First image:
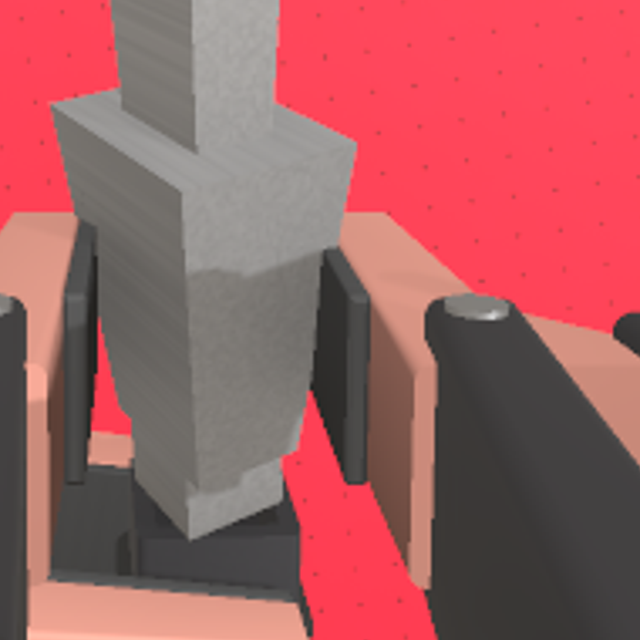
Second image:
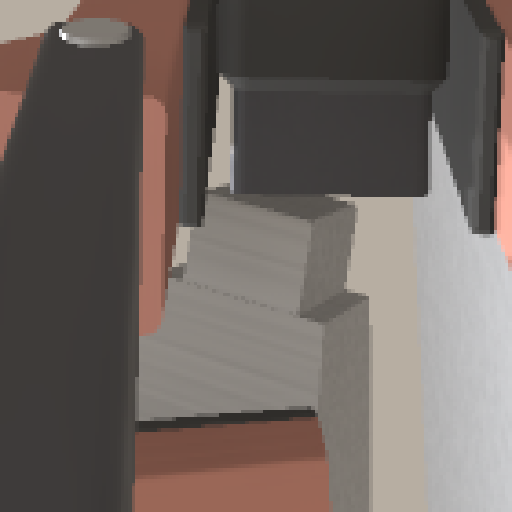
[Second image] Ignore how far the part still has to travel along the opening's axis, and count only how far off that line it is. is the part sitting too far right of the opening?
no
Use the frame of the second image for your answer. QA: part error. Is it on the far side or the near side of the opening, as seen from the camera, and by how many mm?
Near side, 1.2 mm
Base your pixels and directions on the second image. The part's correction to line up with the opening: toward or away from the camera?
Away
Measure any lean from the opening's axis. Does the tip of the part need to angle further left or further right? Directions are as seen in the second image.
Further left
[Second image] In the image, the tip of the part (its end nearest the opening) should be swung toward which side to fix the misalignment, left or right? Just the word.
left
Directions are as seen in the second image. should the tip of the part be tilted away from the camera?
no
